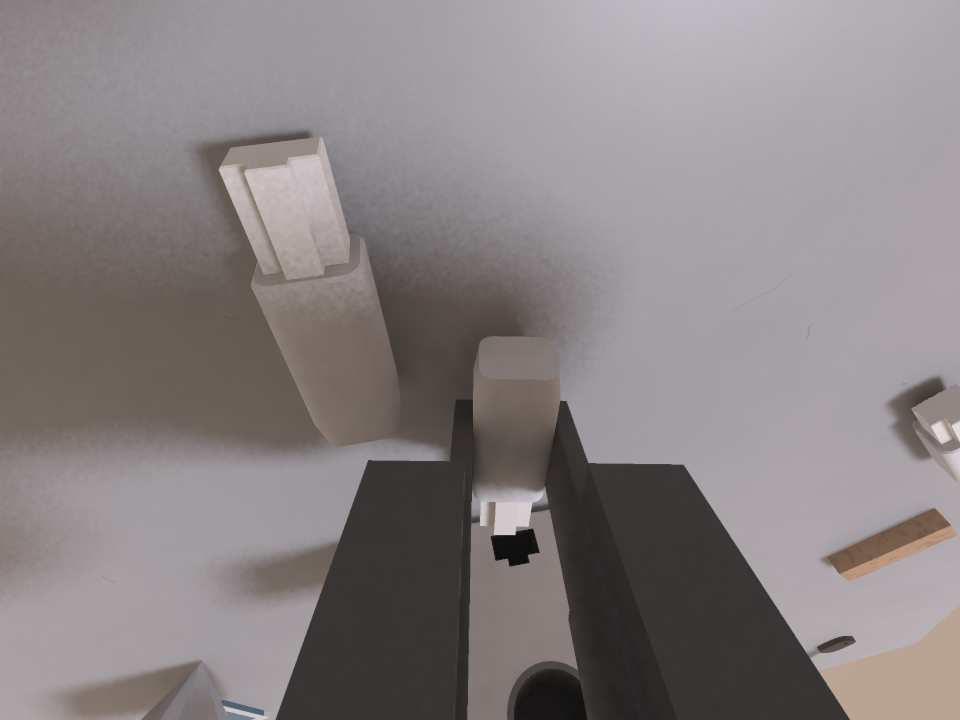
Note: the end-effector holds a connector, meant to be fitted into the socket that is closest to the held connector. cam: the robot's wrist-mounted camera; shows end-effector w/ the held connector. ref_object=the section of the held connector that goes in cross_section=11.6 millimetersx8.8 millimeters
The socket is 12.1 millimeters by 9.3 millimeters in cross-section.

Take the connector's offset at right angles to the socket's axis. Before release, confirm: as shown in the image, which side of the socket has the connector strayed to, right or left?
Left

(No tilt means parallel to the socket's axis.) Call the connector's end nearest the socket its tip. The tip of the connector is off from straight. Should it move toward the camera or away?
away

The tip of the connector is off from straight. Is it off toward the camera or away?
toward

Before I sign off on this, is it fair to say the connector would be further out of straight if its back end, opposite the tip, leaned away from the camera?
Yes

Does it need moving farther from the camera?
Yes.

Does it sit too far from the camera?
No.

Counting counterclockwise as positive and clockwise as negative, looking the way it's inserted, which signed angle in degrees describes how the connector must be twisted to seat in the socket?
10°

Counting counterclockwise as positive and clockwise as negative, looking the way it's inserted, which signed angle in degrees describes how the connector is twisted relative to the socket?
-10°

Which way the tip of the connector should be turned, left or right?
It should be turned to the right.

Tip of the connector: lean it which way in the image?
Right
